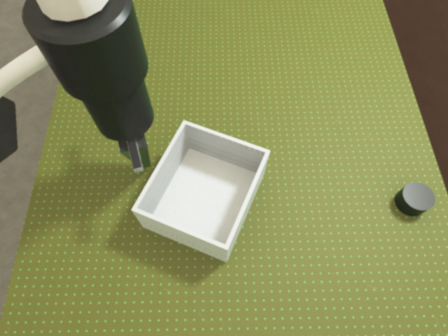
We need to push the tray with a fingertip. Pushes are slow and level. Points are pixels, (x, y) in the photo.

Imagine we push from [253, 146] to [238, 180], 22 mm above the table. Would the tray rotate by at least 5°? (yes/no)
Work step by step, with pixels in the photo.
In the photo, it goes mostly down.
The center of mass is at [205, 192].
The push's line passes right of the center of mass.
Pushing down, right of the center of mass, turns it clockwise.
Answer: yes
